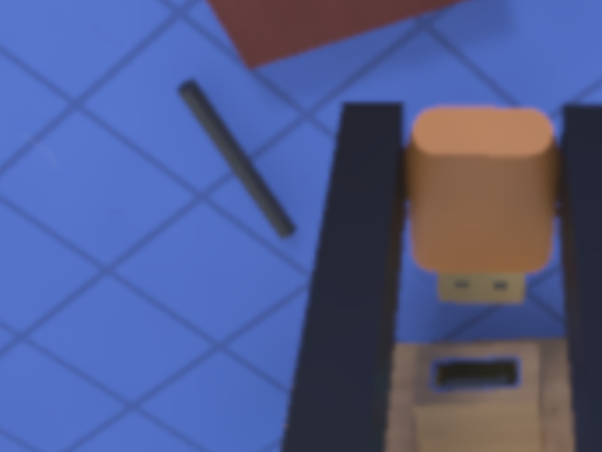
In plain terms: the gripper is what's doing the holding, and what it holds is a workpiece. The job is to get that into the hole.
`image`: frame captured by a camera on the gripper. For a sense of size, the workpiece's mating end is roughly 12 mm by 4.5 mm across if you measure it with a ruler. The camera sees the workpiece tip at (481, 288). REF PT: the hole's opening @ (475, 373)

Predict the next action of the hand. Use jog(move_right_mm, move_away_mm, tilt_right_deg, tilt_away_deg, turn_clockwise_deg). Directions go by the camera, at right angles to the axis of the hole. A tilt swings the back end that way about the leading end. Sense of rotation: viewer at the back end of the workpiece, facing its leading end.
jog(-2.3, 2.1, -3, 19, 0)

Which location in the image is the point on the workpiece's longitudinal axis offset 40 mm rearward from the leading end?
(482, 136)

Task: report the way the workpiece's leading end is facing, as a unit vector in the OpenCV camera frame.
[0.00, 0.57, 0.82]

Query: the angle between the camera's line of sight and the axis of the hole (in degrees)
41°

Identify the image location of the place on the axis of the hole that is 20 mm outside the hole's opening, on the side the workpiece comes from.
(463, 280)

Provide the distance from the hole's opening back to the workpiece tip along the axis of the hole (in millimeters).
20.0 mm

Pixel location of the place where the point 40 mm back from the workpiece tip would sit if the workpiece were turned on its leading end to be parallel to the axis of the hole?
(453, 57)

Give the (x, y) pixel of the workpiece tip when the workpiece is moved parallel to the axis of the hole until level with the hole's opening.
(492, 382)

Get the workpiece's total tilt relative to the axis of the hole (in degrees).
19°
